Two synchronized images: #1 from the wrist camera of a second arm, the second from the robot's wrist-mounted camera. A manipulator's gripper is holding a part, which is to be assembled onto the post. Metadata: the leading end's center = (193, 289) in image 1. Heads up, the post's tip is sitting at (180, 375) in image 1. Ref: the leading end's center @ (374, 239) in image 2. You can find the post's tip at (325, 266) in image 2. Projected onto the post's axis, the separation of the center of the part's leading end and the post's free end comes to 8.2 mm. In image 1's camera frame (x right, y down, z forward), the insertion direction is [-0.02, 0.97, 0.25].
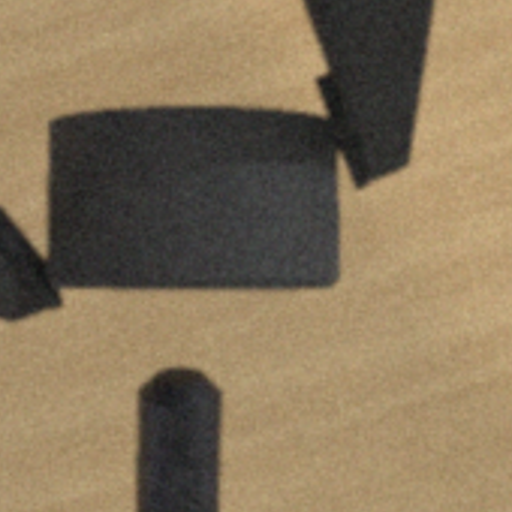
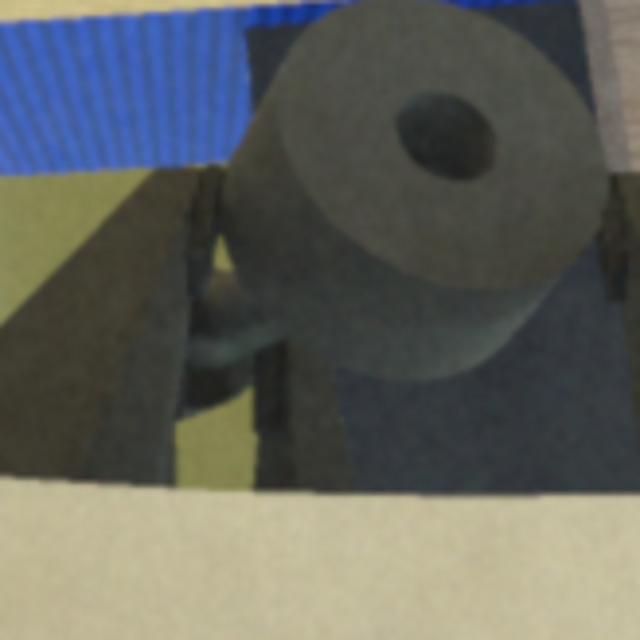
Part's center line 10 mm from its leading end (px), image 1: (193, 180)
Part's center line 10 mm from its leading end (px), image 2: (421, 173)
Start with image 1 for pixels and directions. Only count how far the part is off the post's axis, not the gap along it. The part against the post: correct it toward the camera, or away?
toward the camera
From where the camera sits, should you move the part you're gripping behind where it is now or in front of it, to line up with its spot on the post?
In front
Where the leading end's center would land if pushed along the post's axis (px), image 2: (337, 260)
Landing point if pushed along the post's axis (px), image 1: (191, 373)
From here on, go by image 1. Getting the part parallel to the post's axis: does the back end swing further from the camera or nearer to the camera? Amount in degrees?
19 deg nearer
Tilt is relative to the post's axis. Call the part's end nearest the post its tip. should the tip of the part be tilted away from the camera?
yes
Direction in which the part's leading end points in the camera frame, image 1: [0.00, 1.00, -0.07]
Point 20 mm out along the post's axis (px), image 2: (422, 213)
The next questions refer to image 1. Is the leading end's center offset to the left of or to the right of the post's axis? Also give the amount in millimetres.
1 mm right
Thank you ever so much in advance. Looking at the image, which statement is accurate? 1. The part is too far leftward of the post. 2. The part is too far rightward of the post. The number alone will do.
2
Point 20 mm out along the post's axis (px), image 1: (184, 165)
